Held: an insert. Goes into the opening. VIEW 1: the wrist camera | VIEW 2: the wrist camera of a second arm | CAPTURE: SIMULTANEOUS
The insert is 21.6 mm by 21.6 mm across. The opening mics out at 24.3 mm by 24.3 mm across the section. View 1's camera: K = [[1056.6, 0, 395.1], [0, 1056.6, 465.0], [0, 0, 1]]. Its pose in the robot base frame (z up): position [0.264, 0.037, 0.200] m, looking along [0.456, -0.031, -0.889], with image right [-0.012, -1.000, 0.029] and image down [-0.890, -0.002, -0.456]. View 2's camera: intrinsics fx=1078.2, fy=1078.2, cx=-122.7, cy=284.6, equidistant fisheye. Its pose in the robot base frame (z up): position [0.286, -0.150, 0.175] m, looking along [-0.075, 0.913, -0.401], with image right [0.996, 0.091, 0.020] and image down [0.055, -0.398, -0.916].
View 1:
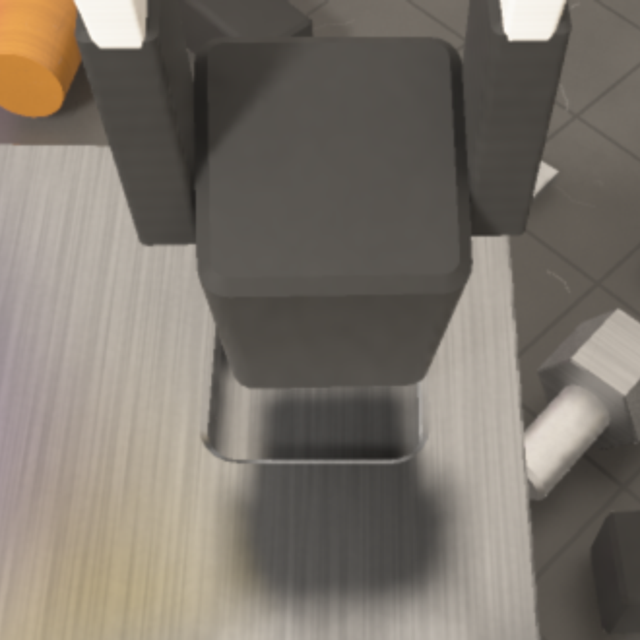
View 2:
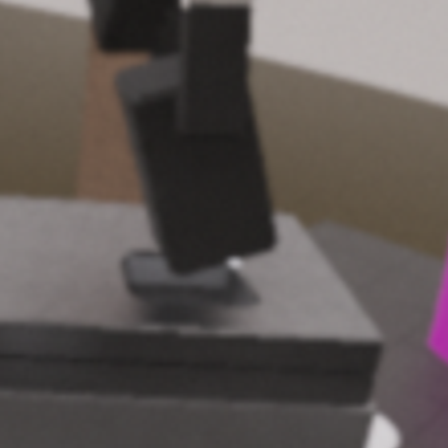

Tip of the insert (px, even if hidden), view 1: (328, 294)
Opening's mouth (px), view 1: (316, 364)
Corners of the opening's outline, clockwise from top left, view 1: (218, 278), (418, 280), (423, 457), (204, 456)
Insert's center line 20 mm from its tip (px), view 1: (330, 229)
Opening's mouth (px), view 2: (187, 277)
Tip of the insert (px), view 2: (214, 244)
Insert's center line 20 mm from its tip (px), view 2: (194, 148)
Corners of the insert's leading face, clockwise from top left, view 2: (157, 237), (248, 212), (275, 250), (177, 278)
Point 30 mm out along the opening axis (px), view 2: (206, 128)
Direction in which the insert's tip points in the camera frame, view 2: [0.31, 0.87, 0.39]
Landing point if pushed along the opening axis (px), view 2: (208, 281)
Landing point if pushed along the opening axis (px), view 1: (330, 334)
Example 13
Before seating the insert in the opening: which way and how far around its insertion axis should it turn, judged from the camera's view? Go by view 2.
clockwise 3°
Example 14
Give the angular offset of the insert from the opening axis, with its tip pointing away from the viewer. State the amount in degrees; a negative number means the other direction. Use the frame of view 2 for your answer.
7
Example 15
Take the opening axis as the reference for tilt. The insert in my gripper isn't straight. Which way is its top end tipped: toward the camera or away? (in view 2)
Toward the camera.
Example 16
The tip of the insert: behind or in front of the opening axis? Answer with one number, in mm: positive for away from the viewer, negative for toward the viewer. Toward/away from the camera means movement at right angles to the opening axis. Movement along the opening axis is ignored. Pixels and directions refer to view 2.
-0.5
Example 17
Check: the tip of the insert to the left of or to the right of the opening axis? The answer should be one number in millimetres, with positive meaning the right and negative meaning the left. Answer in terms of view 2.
4.4
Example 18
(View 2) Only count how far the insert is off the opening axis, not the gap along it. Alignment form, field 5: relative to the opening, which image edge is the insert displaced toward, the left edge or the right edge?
Right edge
